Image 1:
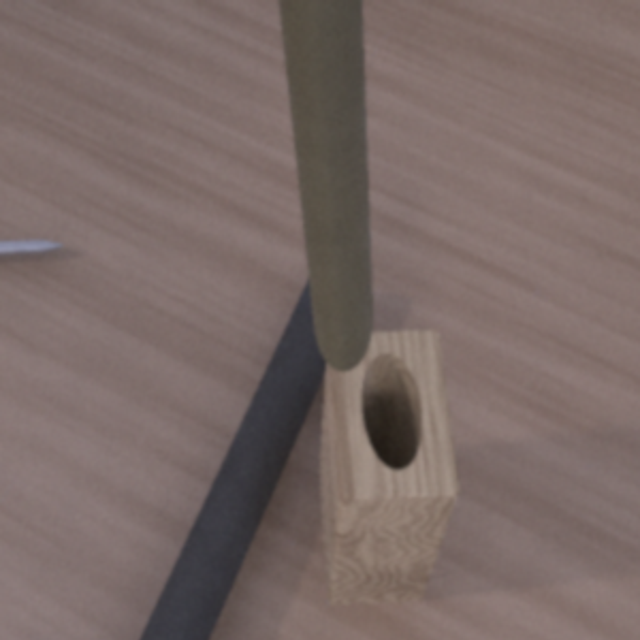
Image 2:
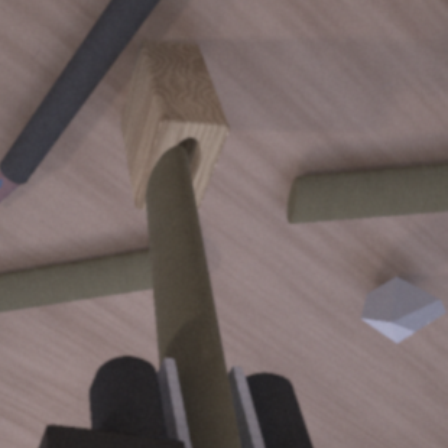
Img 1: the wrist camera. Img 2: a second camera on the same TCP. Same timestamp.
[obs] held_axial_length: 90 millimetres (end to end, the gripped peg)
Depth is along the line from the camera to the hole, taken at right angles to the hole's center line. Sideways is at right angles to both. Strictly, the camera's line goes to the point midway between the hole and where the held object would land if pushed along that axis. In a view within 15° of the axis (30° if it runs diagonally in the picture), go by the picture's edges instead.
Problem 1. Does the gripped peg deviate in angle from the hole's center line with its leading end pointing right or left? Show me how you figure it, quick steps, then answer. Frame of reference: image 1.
Leading end at (343, 318)
30 mm back along its center line: (332, 155)
If it were straight, that would be at (357, 168)
The difference has a component of 27.0 px left
At about 8.13 px/mm, that's 27.0 / 8.13 = 3.3 mm
Its rear end leans asin(3.3 / 30) = 6° that way, so its leading end points right
So: right
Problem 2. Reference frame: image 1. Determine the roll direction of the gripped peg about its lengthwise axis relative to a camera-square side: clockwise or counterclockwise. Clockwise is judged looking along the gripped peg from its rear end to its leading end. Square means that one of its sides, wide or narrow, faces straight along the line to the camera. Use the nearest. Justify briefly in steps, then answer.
Across its leading end, its midline runs from (318, 319) to (368, 317)
Square to the camera, that would run from (318, 320) to (368, 316)
So it's rolled about 2° clockwise
So: clockwise
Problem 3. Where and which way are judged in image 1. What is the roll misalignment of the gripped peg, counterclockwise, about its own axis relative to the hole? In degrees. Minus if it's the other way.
-3
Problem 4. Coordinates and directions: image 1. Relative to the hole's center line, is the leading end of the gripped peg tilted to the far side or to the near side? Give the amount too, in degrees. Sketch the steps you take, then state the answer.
Leading end at (343, 318)
30 mm back along its center line: (332, 155)
If it were straight, that would be at (357, 168)
The difference has a component of 11.4 px to the far side
At about 6.09 px/mm, that's 11.4 / 6.09 = 1.9 mm
Its rear end leans asin(1.9 / 30) = 4° that way, so its leading end points to the near side
So: 4 deg to the near side
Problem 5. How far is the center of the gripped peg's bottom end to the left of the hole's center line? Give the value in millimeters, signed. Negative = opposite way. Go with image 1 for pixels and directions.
9.2
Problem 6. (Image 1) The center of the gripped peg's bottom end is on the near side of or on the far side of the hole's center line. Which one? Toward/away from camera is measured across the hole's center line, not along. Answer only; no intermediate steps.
far side
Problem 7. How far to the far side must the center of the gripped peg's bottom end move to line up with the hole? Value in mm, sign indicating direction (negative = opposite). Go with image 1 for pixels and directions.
-5.5
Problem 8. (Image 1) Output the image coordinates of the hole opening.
(391, 409)
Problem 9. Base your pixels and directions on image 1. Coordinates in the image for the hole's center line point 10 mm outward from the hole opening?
(398, 374)
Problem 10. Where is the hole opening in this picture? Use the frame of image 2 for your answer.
(180, 170)
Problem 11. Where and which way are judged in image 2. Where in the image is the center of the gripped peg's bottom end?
(166, 179)
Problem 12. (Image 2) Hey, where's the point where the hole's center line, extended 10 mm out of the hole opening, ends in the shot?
(186, 192)
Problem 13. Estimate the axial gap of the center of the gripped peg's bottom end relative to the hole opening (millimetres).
14.7
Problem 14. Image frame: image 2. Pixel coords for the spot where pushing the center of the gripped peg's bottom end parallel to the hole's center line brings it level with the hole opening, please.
(158, 146)
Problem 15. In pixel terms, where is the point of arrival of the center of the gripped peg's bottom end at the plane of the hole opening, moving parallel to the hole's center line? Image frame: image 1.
(338, 373)
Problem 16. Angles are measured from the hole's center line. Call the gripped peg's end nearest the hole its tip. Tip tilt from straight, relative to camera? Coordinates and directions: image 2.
7° away from the camera.
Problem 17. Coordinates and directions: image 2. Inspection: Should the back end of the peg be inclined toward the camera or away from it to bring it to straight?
The back end should be inclined 7° away from the camera.
